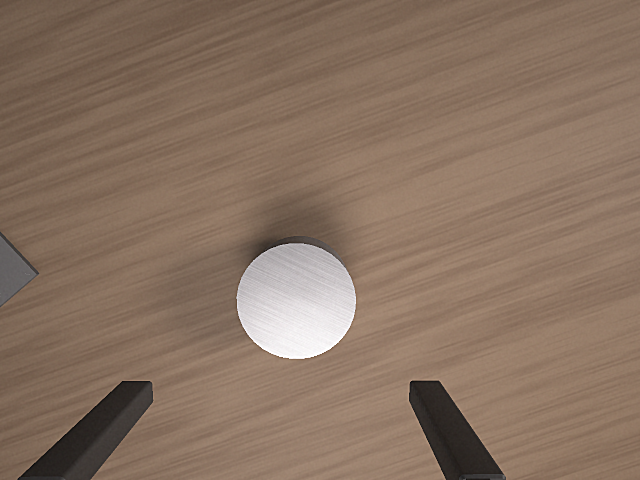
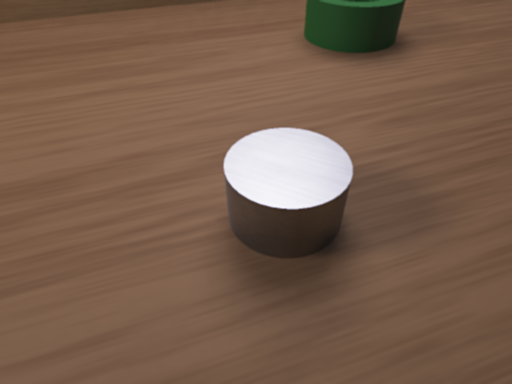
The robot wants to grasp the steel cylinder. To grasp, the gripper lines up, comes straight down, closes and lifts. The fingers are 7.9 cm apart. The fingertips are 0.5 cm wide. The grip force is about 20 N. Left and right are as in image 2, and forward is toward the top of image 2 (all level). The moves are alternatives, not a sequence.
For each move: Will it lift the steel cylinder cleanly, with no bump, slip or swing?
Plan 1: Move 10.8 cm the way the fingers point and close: Yes
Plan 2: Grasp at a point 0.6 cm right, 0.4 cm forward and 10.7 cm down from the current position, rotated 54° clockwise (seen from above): Yes
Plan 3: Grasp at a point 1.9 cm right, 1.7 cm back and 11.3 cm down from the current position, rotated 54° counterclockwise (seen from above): No
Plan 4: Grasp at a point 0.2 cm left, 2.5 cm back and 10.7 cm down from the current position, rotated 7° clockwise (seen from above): No
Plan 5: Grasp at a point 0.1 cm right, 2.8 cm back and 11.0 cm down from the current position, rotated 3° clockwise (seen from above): No
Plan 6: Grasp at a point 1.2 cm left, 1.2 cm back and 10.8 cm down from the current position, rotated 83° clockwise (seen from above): No
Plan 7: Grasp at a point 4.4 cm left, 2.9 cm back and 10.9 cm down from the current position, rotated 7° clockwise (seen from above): No
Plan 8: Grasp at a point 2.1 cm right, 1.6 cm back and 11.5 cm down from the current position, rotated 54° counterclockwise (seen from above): No
